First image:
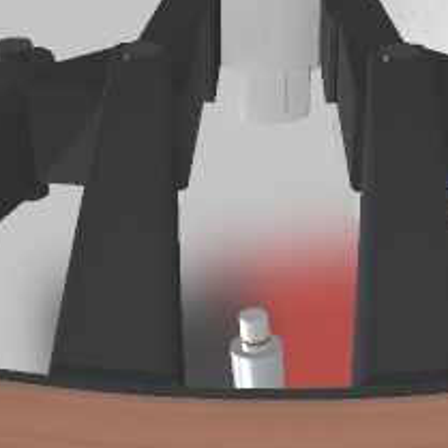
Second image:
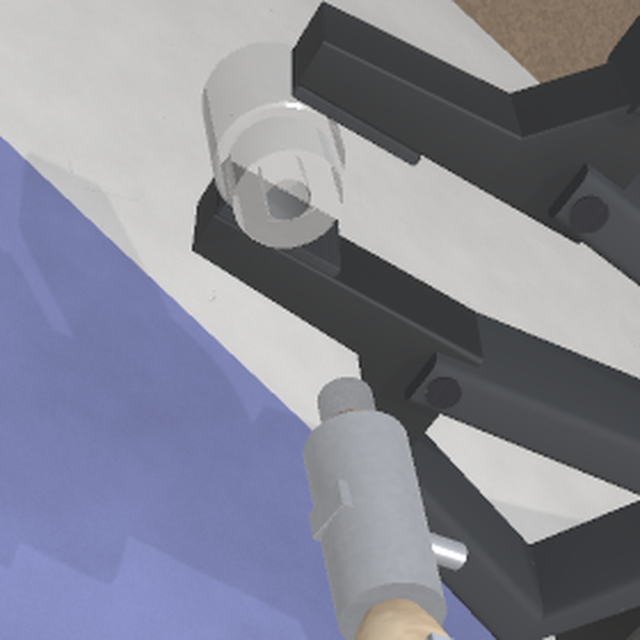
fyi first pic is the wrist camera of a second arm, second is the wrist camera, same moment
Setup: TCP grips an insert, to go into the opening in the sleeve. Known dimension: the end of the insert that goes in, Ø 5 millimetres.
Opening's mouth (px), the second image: [288, 200]
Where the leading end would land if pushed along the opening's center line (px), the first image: [253, 107]
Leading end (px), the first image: [253, 314]

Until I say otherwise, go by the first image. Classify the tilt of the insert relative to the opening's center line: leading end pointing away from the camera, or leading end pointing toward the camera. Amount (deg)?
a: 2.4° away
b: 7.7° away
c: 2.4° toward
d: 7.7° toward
a

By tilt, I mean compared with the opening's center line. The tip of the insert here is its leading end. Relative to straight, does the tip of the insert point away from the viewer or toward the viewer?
away
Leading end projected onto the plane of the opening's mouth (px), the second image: [288, 175]
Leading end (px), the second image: [344, 396]

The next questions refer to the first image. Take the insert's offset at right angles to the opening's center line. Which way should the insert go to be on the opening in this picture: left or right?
right

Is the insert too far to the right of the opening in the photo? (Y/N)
N
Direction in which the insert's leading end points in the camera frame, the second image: [-0.08, -0.75, 0.66]
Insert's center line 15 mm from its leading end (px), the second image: [370, 516]
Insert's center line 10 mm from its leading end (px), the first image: [257, 359]

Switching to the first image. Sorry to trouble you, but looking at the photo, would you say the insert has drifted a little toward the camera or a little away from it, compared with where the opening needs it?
away

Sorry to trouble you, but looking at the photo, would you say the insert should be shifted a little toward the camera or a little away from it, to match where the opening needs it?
toward

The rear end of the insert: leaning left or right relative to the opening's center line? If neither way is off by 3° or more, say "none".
Right

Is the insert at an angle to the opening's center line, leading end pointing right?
No
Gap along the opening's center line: 40.0 mm
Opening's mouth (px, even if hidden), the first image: [270, 111]
